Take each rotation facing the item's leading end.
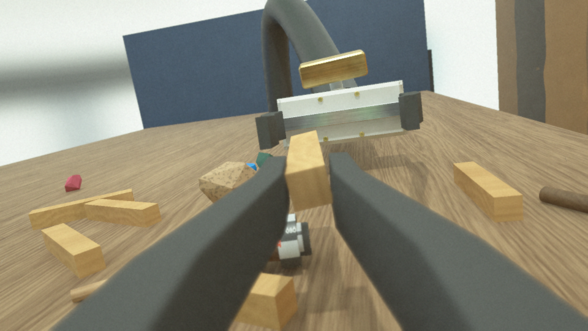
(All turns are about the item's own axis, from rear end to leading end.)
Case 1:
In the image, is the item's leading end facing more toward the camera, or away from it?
Away
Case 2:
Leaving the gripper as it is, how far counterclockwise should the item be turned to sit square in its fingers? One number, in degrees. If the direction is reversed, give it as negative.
+10
